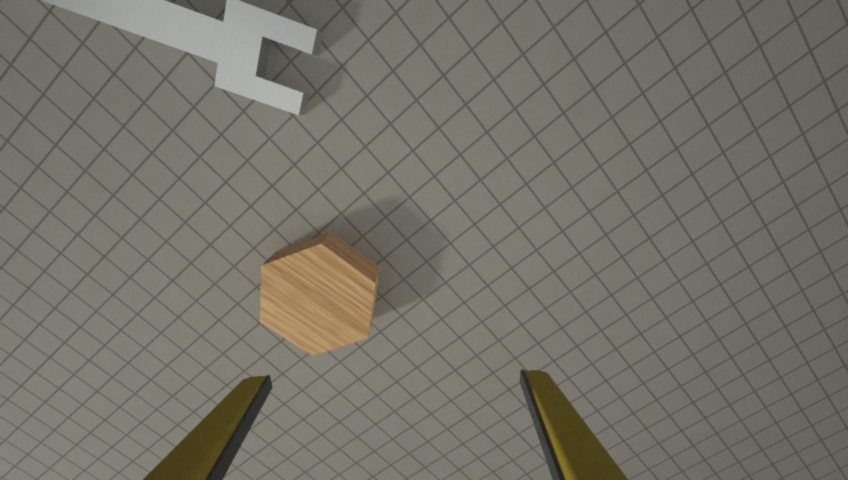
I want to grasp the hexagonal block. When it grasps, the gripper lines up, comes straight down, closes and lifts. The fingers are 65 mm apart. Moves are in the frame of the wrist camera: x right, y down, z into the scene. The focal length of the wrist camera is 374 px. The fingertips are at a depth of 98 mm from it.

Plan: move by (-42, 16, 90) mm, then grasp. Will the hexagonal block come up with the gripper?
No
